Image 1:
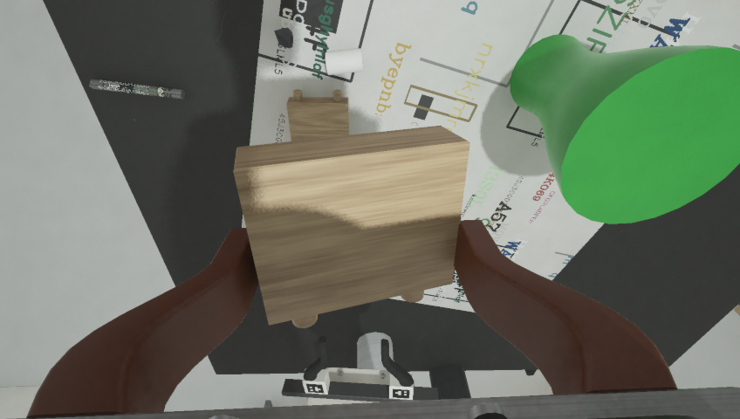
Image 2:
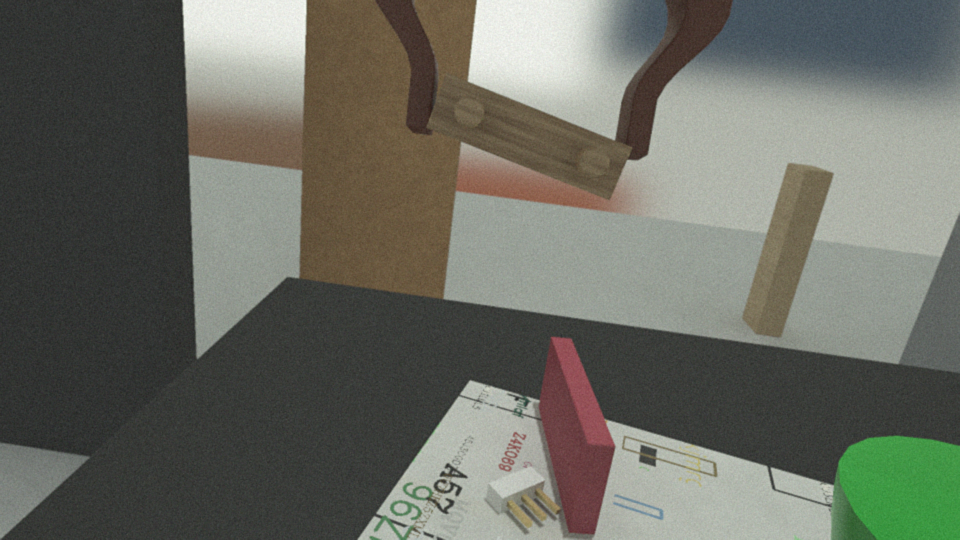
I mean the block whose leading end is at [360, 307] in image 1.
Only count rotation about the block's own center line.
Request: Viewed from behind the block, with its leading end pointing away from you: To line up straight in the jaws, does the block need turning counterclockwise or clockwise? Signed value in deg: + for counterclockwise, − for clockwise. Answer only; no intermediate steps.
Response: -14
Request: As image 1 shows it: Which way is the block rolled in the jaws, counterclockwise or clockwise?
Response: counterclockwise
